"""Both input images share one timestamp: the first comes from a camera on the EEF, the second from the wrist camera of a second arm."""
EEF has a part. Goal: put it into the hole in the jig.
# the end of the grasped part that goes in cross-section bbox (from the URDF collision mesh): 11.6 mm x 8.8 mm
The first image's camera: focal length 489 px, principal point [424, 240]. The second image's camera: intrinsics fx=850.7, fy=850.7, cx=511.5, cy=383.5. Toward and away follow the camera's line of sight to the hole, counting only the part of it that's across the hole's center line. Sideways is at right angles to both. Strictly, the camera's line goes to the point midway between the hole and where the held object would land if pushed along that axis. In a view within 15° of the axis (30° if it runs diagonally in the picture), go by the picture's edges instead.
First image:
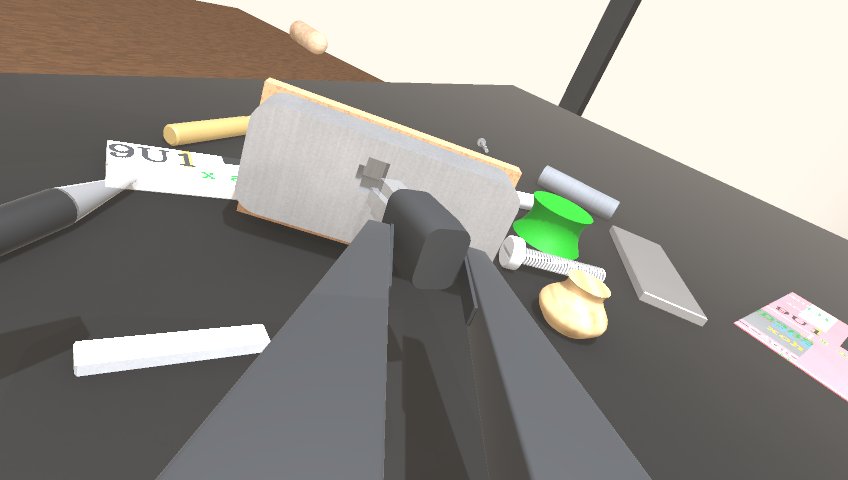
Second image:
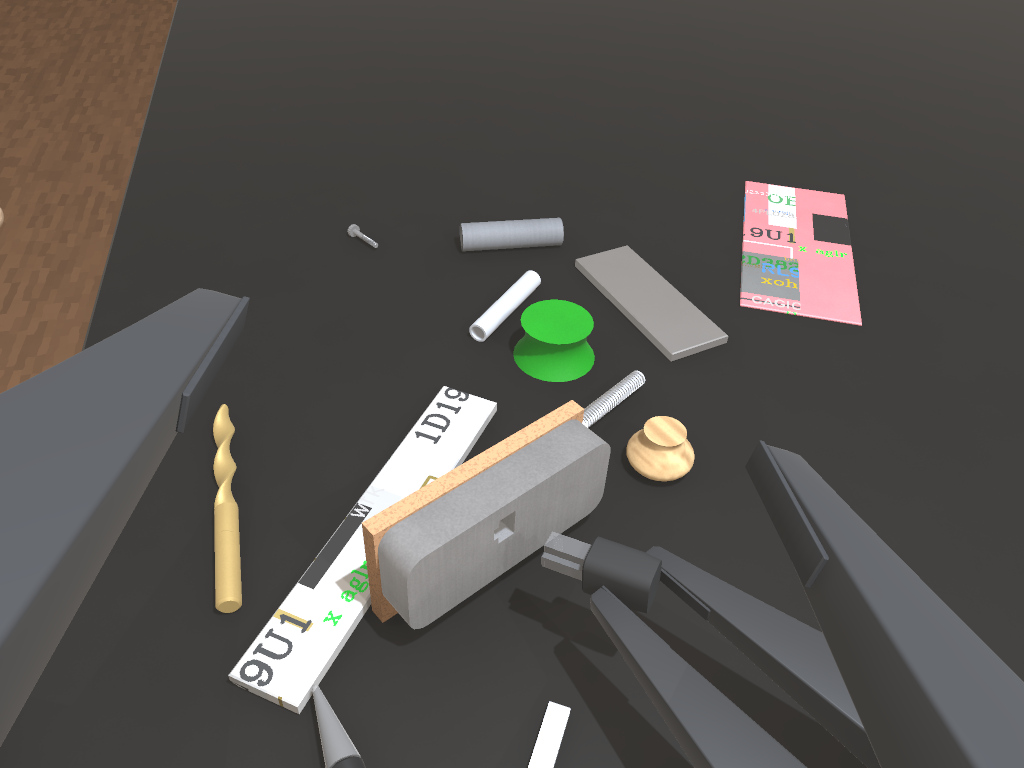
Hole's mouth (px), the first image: [374, 177]
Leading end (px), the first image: [384, 196]
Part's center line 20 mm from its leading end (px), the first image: [412, 227]
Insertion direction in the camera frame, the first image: [-0.04, -0.47, 0.88]
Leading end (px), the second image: [548, 549]
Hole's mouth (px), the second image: [506, 527]
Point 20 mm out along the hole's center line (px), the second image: [545, 564]
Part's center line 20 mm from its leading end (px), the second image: [603, 569]
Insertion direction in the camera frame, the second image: [-0.65, -0.52, 0.55]
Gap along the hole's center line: 16.8 mm
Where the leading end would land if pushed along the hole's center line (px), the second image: [515, 518]
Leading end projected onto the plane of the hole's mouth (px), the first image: [386, 176]
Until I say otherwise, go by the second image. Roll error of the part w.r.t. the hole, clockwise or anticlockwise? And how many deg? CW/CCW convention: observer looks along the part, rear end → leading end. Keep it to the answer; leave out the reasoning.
2° anticlockwise
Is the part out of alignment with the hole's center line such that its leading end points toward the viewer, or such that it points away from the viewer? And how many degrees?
7° toward
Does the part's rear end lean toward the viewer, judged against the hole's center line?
No
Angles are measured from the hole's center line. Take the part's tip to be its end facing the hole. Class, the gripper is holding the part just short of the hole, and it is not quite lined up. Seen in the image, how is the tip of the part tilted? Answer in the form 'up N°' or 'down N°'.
down 23°
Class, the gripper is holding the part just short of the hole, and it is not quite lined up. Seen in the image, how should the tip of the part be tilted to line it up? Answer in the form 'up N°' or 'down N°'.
up 23°
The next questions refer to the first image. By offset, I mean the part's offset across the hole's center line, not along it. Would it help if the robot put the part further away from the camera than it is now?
Yes
